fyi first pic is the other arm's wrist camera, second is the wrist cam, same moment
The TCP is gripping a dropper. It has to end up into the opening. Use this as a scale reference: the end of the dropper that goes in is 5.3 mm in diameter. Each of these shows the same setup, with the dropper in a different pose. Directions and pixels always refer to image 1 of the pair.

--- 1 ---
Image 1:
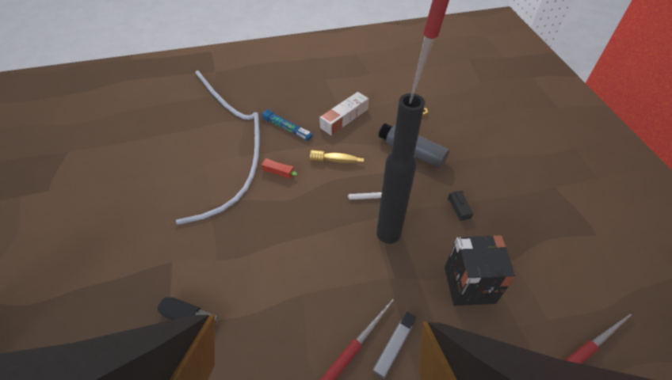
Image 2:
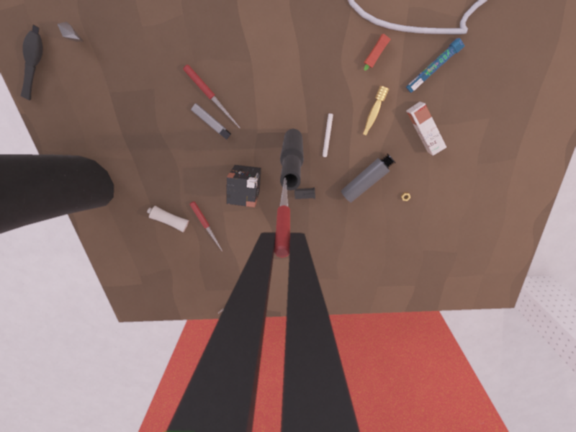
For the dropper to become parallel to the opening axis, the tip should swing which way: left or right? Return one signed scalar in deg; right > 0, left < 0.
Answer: 5.7
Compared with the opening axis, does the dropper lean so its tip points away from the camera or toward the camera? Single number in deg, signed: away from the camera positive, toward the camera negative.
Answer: -3.6
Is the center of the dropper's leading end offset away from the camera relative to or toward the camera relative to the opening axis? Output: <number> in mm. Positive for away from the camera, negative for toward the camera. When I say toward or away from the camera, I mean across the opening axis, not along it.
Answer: -4
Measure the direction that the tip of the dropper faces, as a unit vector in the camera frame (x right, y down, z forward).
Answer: [-0.11, 0.65, 0.75]

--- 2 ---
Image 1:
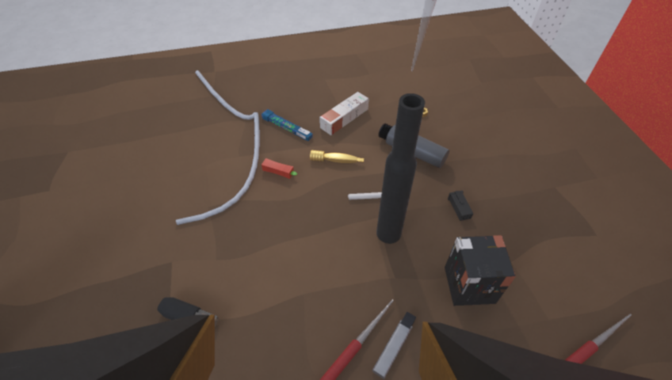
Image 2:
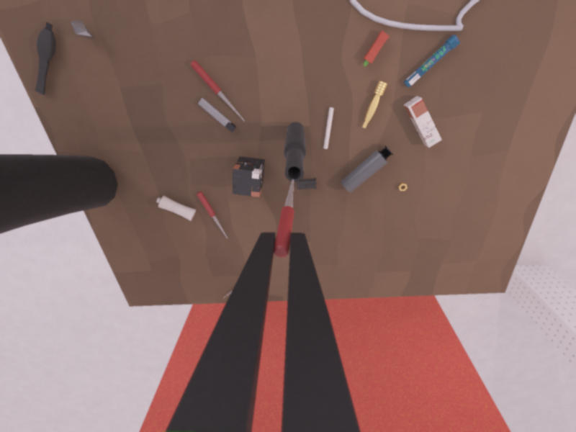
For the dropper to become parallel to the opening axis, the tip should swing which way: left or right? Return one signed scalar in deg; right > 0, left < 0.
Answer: 4.7
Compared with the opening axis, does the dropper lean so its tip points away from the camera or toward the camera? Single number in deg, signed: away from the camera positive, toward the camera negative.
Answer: 1.7
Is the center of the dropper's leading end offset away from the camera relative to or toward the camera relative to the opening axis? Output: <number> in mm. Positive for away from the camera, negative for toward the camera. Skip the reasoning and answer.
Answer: -2
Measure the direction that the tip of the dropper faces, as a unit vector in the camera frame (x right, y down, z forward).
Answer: [-0.07, 0.59, 0.80]

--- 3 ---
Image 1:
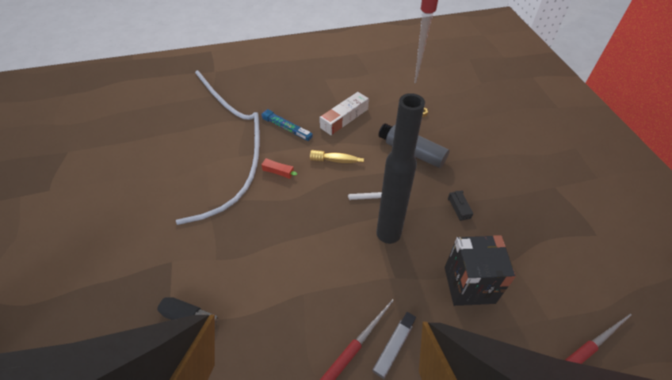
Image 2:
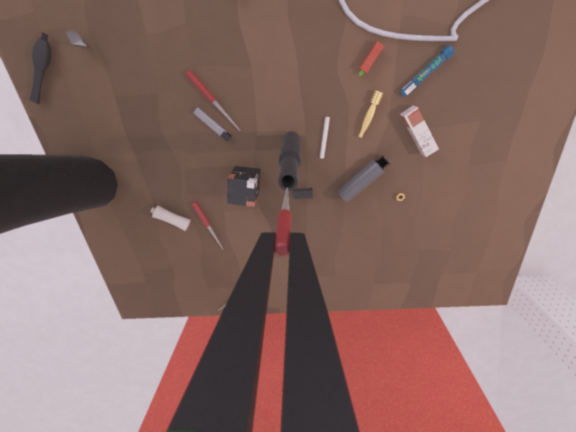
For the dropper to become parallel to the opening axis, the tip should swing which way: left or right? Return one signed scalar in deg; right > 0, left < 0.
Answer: 0.0
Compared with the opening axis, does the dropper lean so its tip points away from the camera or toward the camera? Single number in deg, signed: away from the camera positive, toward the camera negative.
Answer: 0.0
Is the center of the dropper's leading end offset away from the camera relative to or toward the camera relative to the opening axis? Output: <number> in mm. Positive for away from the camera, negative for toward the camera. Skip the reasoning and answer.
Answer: 0
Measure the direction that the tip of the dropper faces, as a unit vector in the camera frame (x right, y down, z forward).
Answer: [0.01, 0.63, 0.78]
